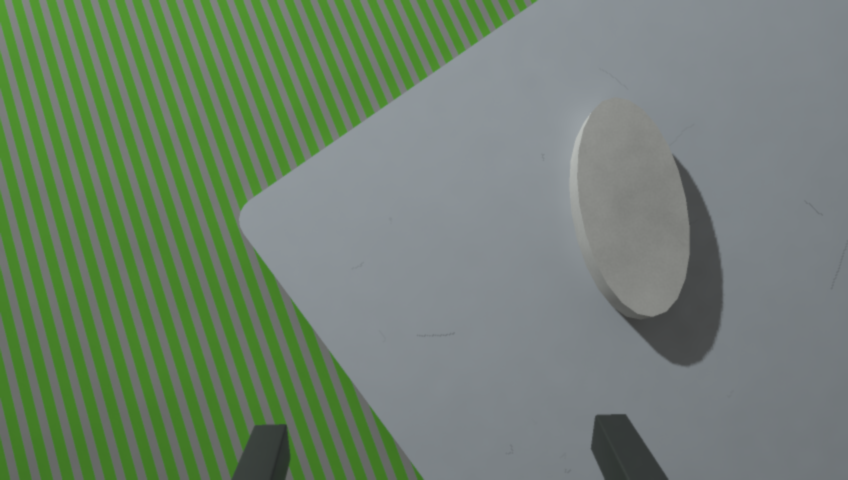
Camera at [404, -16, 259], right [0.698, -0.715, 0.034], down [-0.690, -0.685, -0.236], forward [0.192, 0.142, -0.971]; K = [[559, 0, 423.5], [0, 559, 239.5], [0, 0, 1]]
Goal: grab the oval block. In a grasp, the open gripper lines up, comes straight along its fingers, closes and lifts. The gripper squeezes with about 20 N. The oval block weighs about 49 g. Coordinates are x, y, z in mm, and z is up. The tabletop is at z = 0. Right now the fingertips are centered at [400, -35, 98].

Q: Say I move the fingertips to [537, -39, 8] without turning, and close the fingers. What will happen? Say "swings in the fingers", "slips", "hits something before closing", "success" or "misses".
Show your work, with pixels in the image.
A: Open fingertips: [548, 205] and [720, 203]
Their height above the table: 8 mm
Way in: clear.
The fingers overlap it by 10 mm from their tips.
Width at the pads: 50 mm
Once gripped, the pads press on it head-on.
Weight: about 49 g
Center of mass: [627, 205]
The pads can hold that.
Answer: success

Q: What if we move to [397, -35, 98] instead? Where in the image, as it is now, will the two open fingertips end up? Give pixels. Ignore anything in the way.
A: [281, 449] and [586, 440]

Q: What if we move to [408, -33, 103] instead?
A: [301, 415] and [611, 406]

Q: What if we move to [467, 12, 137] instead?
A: [332, 100] and [674, 97]
